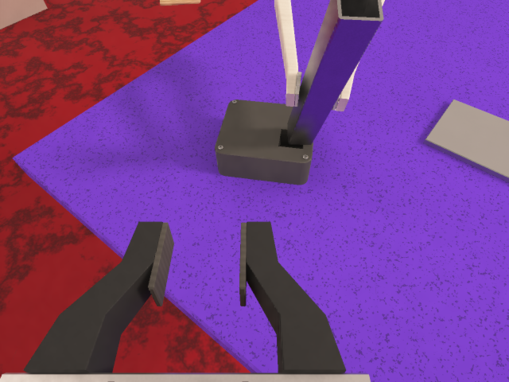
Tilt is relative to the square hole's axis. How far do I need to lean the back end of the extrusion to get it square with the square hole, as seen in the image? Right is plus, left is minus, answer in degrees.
-8°

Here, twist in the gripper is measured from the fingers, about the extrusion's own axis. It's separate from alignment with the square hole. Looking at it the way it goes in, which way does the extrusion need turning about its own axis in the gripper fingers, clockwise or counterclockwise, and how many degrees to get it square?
9° clockwise

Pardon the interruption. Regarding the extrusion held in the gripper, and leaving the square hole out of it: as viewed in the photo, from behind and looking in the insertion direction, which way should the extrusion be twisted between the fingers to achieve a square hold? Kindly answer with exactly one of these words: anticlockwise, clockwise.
clockwise

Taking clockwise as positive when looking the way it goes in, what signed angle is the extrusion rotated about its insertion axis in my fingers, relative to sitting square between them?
-9°

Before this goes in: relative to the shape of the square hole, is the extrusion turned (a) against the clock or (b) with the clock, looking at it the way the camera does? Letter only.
a

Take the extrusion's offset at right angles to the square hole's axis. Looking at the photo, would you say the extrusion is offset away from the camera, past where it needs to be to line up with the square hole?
Yes

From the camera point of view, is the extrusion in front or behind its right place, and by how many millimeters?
Behind, 2 mm

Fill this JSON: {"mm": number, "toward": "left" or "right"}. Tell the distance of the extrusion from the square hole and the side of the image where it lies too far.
{"mm": 6, "toward": "right"}

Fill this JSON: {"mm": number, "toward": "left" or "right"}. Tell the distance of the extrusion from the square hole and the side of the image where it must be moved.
{"mm": 6, "toward": "left"}

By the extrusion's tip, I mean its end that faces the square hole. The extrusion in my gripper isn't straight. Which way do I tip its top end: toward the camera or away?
Away from the camera.
